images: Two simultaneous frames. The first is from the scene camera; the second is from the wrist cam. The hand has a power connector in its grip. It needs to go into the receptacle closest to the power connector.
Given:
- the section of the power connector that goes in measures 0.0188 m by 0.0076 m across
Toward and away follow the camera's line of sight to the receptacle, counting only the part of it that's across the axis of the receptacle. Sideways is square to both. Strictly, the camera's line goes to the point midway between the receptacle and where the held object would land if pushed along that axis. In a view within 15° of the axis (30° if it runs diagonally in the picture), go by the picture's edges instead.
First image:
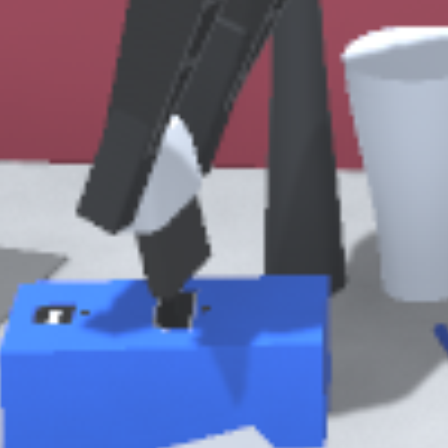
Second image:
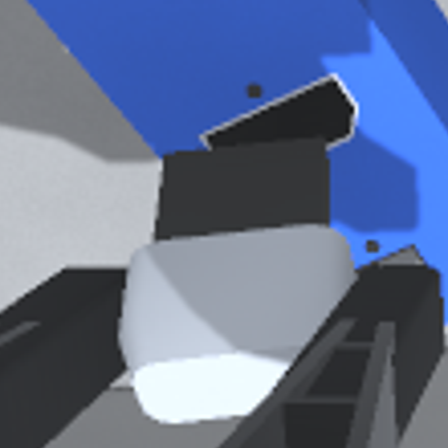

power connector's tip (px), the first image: (177, 277)
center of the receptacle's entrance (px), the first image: (174, 310)
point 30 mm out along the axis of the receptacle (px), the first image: (169, 185)
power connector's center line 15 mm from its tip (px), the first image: (163, 217)
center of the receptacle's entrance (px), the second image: (286, 131)
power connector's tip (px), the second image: (251, 167)
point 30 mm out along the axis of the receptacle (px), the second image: (241, 278)
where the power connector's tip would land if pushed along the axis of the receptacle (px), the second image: (260, 139)
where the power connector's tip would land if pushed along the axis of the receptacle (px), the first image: (178, 303)

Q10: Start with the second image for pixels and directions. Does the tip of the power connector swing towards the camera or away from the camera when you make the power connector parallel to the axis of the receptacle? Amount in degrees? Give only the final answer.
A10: 5° away

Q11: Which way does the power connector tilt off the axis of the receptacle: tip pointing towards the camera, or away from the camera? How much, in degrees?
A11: 5° towards

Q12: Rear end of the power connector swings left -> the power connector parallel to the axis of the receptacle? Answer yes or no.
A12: yes

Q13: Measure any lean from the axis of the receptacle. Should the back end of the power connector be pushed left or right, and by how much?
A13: Left, 9°

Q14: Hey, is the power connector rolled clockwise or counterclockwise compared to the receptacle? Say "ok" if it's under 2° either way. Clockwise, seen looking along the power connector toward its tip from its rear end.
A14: clockwise

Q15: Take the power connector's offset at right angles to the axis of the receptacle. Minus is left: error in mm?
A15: -2.7 mm

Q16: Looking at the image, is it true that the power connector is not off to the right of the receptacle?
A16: Yes

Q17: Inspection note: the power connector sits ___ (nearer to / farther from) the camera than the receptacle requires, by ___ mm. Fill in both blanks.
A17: Farther from, 2.2 mm
